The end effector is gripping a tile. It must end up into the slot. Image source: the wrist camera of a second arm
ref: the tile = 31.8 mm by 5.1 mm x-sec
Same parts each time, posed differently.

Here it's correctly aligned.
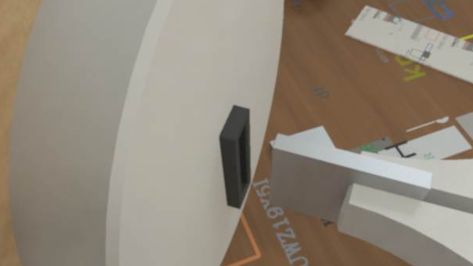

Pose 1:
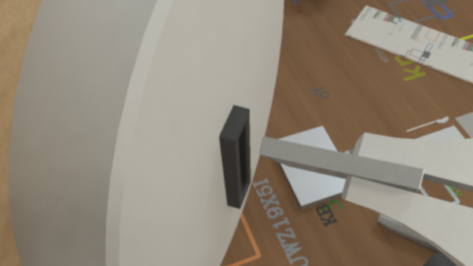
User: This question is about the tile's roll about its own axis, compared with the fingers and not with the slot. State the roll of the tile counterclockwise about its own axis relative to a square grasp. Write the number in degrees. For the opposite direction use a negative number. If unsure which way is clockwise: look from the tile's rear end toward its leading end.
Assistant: 0
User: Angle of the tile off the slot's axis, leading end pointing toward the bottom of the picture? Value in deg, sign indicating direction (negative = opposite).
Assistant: 2
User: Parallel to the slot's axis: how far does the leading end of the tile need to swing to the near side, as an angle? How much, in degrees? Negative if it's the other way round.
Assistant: 10
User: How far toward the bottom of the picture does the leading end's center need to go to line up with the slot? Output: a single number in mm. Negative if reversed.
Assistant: 6
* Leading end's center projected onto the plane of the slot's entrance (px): [250, 146]
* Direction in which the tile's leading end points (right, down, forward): [-0.92, -0.23, 0.31]

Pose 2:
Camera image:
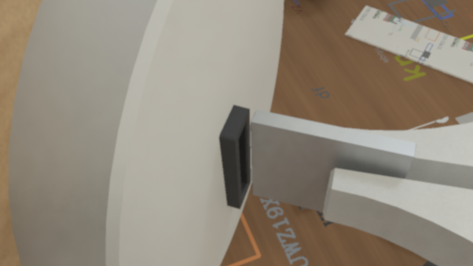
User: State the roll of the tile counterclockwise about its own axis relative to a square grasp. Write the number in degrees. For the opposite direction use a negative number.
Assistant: -7
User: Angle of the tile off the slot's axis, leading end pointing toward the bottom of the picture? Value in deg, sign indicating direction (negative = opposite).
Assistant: 2
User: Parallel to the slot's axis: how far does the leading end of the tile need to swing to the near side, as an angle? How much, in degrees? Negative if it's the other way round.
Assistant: 2
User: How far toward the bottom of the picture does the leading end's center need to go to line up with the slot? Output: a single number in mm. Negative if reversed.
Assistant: 3
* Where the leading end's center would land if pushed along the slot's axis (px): [244, 153]
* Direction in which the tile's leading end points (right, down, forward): [-0.95, -0.24, 0.18]

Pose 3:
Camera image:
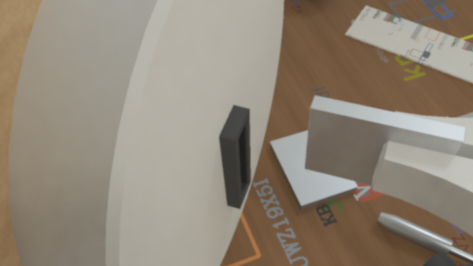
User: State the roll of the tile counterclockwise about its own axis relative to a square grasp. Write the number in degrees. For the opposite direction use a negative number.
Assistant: 0
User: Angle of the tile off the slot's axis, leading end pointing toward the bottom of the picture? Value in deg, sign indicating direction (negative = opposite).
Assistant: 1
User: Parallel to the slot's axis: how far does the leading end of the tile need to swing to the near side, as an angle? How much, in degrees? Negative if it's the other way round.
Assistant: 2
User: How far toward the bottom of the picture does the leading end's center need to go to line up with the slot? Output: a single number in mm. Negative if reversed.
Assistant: 14
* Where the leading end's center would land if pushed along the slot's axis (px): [261, 123]
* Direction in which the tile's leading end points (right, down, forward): [-0.95, -0.25, 0.19]

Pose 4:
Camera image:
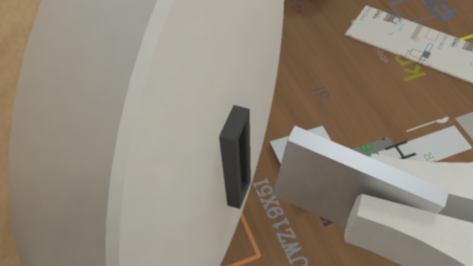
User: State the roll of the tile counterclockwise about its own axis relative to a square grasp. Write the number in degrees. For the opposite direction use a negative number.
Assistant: 0
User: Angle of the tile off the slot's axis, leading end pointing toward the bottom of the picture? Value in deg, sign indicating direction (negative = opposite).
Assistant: -8
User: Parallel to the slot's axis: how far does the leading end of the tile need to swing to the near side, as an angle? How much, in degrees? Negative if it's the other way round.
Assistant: -2
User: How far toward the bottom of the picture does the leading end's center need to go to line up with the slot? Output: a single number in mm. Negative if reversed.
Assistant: 3
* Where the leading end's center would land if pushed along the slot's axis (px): [243, 153]
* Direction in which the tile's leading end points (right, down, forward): [-0.91, -0.41, 0.10]

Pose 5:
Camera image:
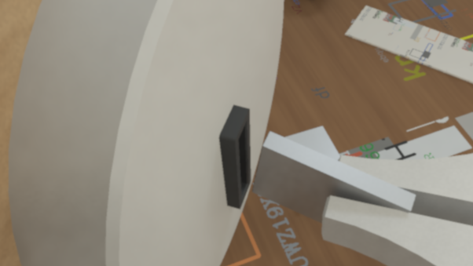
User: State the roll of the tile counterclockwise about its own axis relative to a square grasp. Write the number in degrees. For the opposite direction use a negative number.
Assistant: 0
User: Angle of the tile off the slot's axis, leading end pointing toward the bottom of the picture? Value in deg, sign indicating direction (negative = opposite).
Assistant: -9
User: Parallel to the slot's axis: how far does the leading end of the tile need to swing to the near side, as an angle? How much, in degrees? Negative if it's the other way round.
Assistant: -4
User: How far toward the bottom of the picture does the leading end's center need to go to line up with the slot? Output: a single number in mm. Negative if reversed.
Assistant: 1
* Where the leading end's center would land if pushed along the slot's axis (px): [243, 160]
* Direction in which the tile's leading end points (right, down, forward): [-0.91, -0.41, 0.06]

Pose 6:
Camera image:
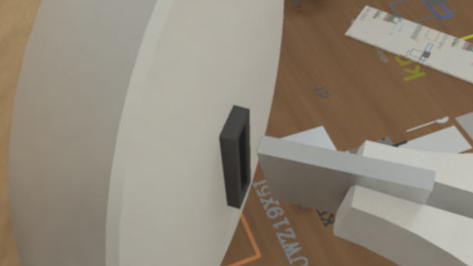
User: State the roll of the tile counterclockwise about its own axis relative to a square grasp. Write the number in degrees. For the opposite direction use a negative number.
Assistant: 10
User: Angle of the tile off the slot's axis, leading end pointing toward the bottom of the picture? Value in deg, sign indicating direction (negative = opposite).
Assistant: 2
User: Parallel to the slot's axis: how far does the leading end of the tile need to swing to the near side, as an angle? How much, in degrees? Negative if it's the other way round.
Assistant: 6
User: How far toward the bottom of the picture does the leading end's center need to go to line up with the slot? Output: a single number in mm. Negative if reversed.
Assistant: 0
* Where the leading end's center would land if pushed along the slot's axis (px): [238, 162]
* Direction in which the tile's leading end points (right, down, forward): [-0.94, -0.23, 0.24]

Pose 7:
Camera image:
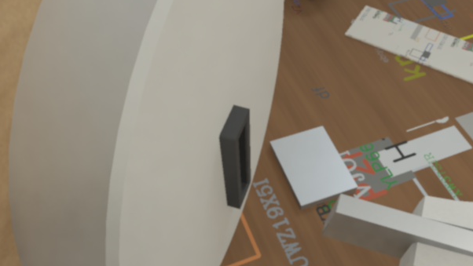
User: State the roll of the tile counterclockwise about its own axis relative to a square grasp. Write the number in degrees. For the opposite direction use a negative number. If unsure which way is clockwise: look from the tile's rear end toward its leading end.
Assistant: 9
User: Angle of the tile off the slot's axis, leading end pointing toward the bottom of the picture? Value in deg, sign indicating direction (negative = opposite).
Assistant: -1
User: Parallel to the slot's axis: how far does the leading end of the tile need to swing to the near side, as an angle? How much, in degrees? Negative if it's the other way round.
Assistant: -2
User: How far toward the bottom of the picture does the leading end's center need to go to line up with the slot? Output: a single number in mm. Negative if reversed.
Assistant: -8
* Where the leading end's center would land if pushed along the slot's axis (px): [234, 189]
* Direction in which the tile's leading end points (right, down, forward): [-0.95, -0.28, 0.10]
